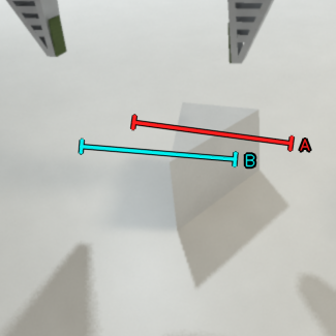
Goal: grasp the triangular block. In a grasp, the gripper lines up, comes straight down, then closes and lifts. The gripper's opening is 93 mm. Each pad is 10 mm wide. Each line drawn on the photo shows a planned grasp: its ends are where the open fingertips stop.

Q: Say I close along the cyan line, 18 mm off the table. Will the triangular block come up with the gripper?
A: No.
